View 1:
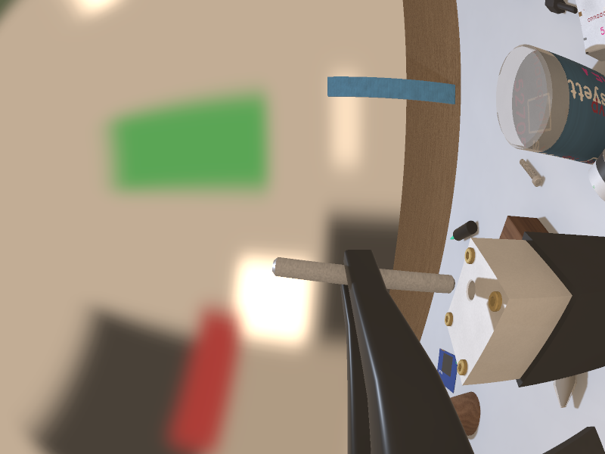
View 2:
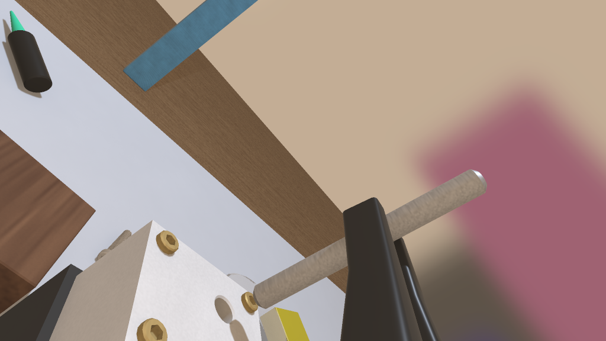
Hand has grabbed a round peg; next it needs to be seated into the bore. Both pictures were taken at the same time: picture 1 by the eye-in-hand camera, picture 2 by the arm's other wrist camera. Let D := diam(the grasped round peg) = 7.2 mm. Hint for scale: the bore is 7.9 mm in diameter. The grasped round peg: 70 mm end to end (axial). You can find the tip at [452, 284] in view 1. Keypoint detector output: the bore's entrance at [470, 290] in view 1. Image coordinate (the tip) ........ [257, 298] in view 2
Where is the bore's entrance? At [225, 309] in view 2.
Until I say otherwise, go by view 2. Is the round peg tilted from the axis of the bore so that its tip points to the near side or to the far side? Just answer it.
near side
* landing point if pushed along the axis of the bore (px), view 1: [473, 284]

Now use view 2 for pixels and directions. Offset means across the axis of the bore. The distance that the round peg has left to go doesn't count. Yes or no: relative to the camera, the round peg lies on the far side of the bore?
Yes

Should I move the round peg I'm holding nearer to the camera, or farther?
I should move it nearer.
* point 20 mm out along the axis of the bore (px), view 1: [425, 289]
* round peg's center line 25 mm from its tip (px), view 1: [392, 279]
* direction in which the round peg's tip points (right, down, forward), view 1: [0.99, 0.11, -0.11]

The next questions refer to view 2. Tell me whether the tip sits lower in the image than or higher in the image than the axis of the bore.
lower

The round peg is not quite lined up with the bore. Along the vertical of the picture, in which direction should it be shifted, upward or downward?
Upward
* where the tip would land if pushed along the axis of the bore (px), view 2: [232, 315]
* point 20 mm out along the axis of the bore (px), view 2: [280, 272]
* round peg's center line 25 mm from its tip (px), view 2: [332, 258]
